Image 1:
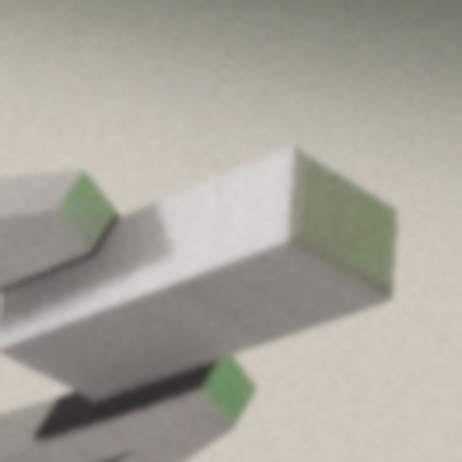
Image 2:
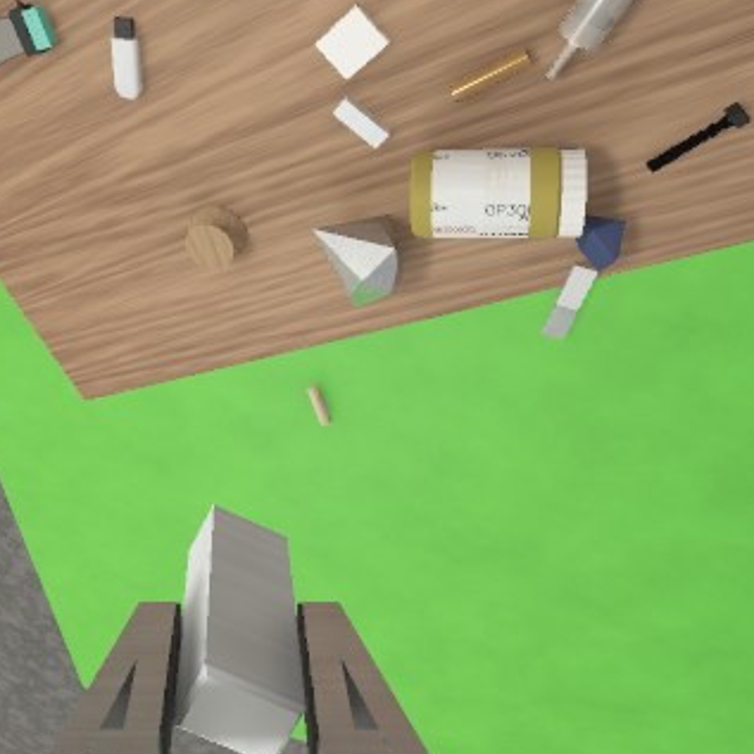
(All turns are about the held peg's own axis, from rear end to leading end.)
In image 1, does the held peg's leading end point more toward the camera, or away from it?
Toward

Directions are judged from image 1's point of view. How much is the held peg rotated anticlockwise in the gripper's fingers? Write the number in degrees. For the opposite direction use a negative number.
26

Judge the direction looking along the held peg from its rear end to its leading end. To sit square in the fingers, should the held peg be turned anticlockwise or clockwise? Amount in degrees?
Anticlockwise, 26°

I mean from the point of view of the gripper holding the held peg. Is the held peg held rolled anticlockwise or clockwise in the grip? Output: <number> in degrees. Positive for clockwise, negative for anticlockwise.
26

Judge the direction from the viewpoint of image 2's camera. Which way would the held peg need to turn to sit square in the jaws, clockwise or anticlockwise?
Anticlockwise
